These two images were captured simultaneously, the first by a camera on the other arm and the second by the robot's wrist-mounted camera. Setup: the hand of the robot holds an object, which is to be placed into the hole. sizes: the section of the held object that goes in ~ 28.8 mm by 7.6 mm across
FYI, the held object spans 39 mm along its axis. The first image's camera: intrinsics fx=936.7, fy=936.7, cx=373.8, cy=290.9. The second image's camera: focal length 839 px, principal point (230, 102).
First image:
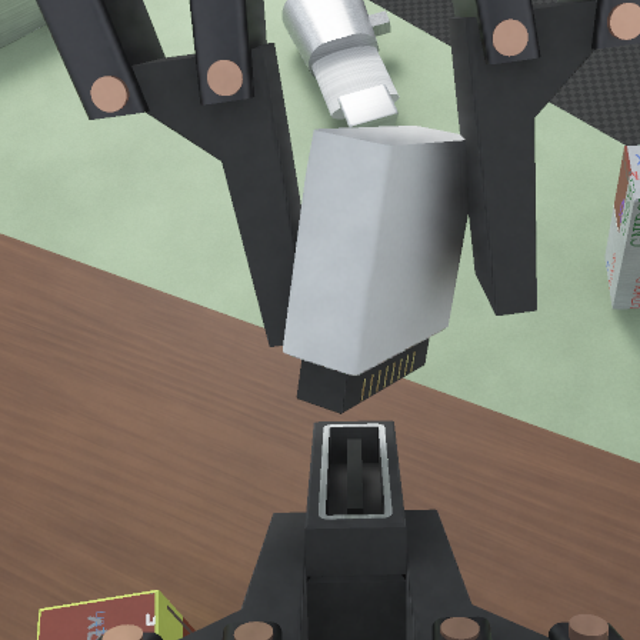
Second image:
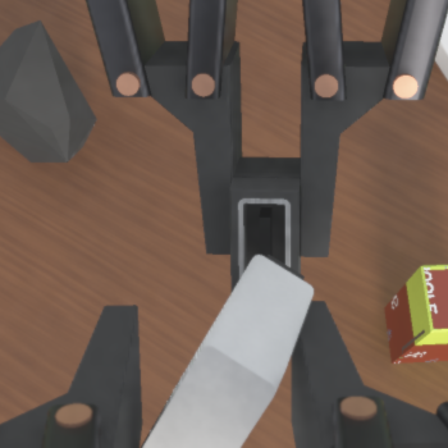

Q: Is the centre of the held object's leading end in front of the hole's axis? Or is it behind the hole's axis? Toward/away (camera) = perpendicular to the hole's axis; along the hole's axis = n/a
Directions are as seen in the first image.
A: behind
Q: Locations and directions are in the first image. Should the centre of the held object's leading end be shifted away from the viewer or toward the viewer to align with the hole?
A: toward
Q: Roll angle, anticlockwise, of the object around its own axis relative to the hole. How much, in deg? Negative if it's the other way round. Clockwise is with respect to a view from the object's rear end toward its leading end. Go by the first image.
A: -29
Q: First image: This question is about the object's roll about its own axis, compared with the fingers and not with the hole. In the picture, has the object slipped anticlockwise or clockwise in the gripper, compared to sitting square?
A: clockwise
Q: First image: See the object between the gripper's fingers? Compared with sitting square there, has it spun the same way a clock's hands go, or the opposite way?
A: It has spun the same way as a clock's hands, by 29°.
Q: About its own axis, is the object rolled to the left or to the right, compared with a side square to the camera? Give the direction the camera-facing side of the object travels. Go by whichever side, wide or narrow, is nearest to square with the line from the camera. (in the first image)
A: left
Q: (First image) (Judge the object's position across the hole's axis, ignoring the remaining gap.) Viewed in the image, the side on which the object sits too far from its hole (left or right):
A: Right
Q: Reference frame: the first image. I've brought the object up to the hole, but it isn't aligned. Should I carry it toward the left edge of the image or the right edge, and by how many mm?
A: The left edge, 1.8 mm
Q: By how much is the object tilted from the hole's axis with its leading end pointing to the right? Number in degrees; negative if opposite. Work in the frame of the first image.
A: -9
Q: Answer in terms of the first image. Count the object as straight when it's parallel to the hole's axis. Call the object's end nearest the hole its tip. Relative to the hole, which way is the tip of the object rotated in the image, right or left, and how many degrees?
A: Left, 9 degrees
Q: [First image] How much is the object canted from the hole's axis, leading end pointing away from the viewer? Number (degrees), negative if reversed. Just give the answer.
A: -1
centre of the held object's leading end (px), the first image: (365, 381)
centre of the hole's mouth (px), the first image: (354, 466)
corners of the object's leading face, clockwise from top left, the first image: (295, 399), (384, 353), (424, 366), (341, 415)
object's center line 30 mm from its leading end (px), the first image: (394, 192)
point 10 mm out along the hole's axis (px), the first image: (353, 406)
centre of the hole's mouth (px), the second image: (264, 272)
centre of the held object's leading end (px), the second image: (251, 323)
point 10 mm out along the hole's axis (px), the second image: (261, 294)
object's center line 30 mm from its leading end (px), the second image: (206, 414)
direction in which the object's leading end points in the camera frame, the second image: [0.25, -0.23, 0.94]
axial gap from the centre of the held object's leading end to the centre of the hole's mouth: 12.1 mm
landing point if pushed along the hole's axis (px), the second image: (255, 294)
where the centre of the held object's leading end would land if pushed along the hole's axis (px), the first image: (366, 452)
